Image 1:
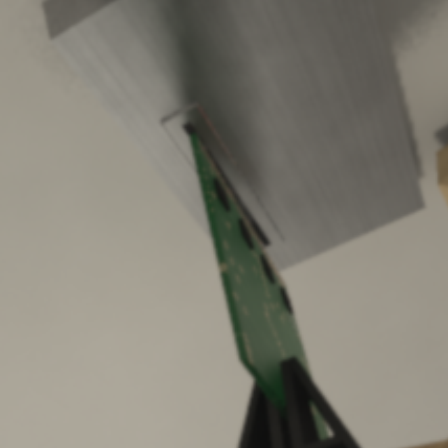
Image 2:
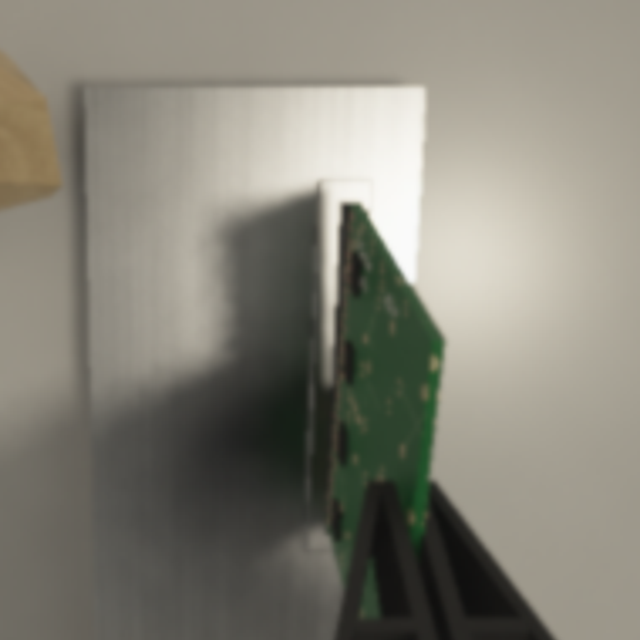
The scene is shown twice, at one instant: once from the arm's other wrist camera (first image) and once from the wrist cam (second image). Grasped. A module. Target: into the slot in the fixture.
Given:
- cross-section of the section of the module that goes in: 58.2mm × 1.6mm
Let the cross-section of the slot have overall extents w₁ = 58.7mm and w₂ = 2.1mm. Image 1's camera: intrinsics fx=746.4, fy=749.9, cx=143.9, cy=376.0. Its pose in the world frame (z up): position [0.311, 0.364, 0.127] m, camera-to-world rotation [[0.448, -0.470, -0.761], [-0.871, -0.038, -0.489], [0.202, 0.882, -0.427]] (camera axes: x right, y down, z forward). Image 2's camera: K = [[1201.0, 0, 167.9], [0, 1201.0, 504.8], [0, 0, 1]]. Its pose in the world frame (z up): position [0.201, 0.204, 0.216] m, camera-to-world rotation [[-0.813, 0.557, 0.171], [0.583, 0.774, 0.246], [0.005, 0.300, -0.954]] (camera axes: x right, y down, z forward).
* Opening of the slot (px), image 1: (232, 192)
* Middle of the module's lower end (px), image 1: (242, 217)
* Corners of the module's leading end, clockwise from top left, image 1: (190, 138), (196, 135), (283, 280), (278, 282)
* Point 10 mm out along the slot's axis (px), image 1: (242, 224)
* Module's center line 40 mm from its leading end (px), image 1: (275, 344)
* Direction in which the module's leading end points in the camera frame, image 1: [-0.11, -0.81, 0.58]
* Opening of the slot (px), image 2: (337, 374)
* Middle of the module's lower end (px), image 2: (342, 374)
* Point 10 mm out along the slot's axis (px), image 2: (346, 386)
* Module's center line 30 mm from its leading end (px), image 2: (371, 452)
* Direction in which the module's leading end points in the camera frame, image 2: [-0.01, -0.48, 0.88]
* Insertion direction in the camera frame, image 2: [-0.01, -0.30, 0.95]
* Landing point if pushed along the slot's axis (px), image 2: (336, 366)
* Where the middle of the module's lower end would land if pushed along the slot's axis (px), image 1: (235, 195)

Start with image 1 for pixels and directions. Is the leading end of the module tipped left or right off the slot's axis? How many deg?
Right, 2 degrees

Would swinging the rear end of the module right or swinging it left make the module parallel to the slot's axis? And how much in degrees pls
Right, 2 degrees

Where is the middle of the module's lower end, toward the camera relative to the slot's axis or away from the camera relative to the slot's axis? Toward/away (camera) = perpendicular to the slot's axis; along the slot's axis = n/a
Away

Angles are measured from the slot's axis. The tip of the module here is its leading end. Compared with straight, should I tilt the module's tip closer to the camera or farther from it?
Closer to the camera.

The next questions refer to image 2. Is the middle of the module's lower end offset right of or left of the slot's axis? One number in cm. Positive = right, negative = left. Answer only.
-0.02
